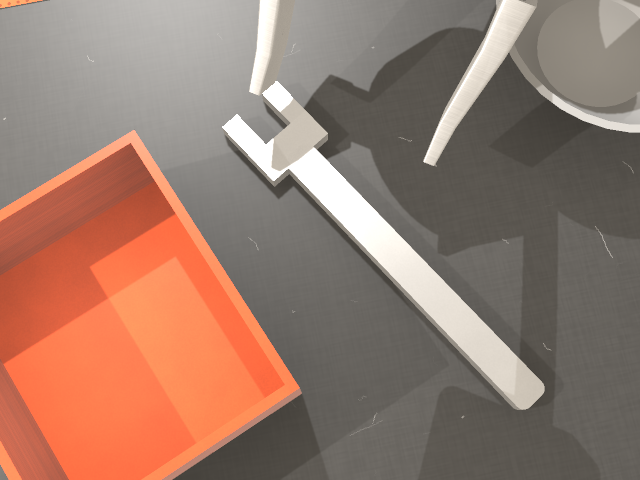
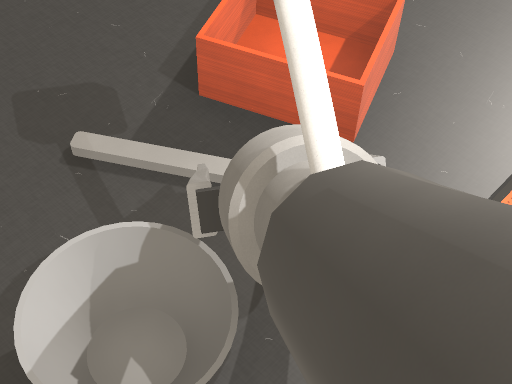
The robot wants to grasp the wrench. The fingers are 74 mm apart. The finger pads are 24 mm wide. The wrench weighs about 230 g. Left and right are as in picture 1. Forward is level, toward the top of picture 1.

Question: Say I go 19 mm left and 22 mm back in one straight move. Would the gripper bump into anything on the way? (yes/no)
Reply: no
